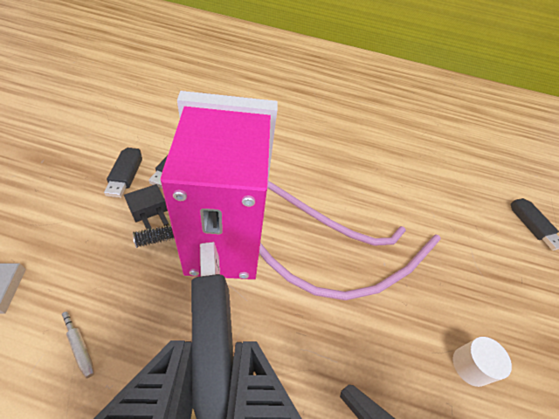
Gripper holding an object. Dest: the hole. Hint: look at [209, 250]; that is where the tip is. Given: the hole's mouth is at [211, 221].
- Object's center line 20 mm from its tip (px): [212, 309]
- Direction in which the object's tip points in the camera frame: [-0.15, -0.84, 0.52]
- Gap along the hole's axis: 9.1 mm
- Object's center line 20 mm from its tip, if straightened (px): [200, 307]
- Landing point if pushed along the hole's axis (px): [213, 228]

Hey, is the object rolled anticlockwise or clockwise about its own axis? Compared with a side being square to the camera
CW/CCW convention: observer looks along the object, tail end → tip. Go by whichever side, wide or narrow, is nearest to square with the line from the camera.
Anticlockwise

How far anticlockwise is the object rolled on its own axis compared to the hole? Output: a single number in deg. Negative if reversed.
5.7

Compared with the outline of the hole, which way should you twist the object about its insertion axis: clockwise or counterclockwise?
Twist it clockwise.

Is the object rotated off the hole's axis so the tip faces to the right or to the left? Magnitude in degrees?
10.4 degrees left

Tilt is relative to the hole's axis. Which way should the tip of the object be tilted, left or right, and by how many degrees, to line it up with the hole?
Right, 10.4 degrees

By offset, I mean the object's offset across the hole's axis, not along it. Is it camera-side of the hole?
No.

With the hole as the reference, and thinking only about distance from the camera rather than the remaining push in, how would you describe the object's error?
Further from the camera than the target

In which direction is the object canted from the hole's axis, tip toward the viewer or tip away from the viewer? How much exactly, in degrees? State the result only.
4.3 degrees toward

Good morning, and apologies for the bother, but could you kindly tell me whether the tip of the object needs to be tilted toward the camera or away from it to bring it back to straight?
Away
